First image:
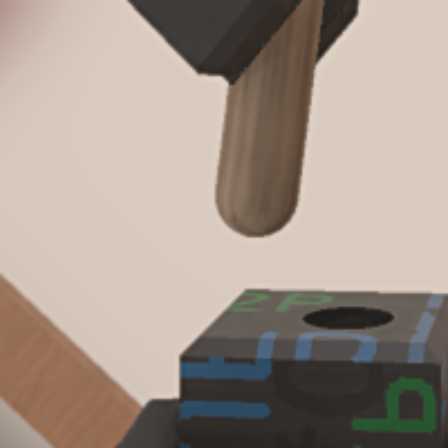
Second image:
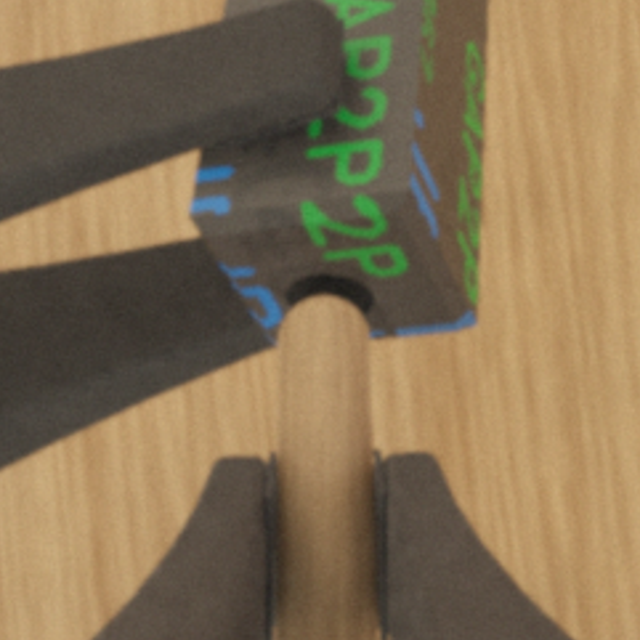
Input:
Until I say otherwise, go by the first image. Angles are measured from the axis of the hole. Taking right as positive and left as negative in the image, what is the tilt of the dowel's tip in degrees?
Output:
-8°

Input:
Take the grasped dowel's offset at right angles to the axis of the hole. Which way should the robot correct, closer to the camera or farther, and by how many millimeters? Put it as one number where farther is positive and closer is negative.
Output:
-6.1 mm

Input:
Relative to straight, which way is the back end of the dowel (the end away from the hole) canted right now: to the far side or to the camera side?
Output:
Far side

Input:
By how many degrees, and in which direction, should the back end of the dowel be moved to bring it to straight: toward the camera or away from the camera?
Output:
2°, toward the camera

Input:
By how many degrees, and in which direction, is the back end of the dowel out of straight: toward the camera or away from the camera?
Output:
2°, away from the camera

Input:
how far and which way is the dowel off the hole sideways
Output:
10.6 mm left
